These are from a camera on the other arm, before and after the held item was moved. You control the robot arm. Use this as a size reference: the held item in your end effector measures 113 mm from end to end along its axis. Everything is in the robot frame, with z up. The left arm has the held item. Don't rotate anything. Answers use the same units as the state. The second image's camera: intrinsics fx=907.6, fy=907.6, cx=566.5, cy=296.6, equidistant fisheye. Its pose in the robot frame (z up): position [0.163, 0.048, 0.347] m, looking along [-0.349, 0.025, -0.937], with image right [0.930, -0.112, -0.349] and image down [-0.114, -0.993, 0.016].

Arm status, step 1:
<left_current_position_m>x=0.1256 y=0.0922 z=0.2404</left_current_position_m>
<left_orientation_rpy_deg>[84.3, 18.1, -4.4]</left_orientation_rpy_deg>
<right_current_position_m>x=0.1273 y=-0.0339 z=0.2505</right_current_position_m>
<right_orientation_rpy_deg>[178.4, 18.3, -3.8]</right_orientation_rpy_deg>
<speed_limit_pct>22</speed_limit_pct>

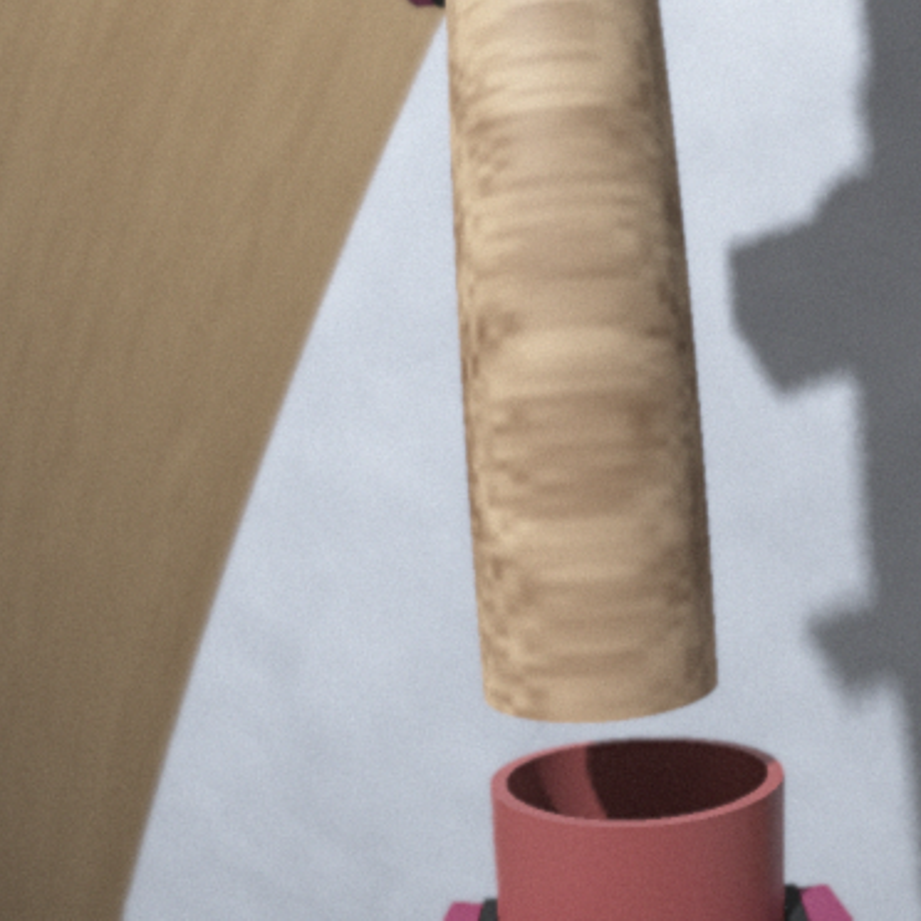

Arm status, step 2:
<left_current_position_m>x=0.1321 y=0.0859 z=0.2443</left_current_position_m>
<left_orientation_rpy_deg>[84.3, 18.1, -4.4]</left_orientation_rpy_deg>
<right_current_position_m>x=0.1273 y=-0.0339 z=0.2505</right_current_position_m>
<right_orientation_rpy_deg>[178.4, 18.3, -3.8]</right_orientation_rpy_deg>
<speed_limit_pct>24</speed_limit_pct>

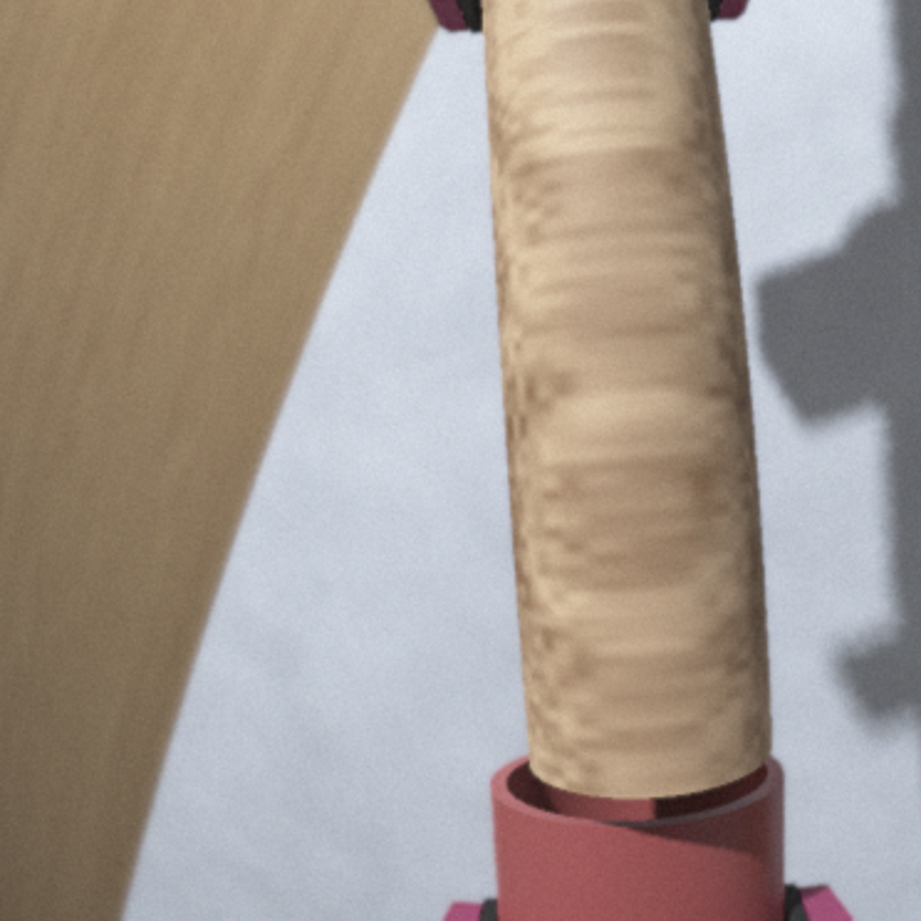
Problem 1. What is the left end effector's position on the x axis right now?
0.1321 m
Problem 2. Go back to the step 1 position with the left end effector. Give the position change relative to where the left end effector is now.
x=-0.0065 y=0.0063 z=-0.0039
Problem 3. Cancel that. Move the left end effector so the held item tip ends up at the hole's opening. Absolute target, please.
x=0.1272 y=0.0778 z=0.2359
